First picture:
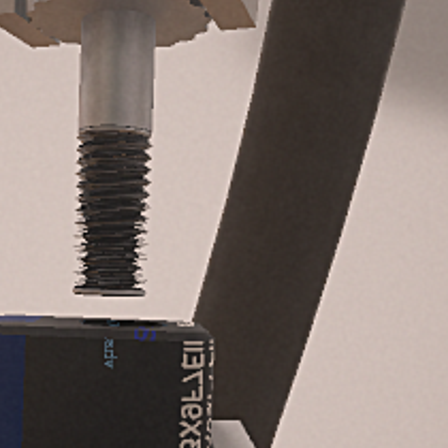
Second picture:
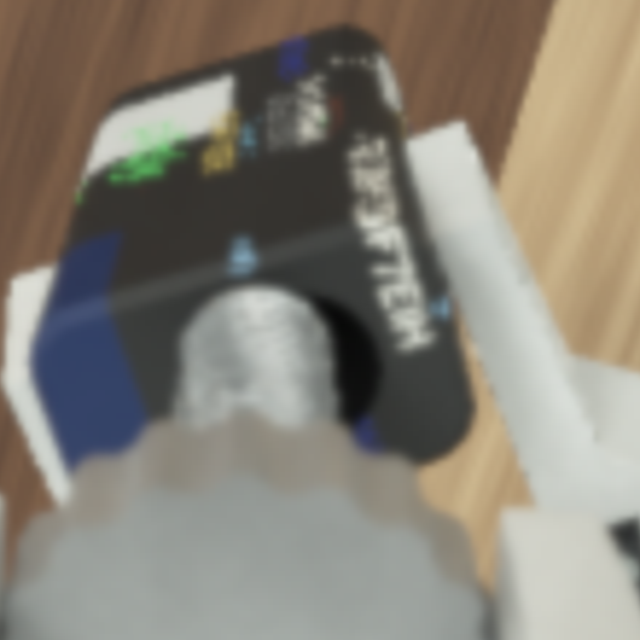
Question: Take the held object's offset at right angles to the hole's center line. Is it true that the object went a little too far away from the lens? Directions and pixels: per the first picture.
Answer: Yes

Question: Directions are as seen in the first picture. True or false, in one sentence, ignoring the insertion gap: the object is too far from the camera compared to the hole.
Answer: True, it is too far from the camera.

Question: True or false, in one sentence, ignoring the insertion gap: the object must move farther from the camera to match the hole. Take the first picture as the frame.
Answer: False, it must not move farther from the camera.

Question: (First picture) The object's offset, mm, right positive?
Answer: -2.3 mm

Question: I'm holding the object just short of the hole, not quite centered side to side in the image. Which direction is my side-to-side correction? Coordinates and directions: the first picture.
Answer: Rightward.
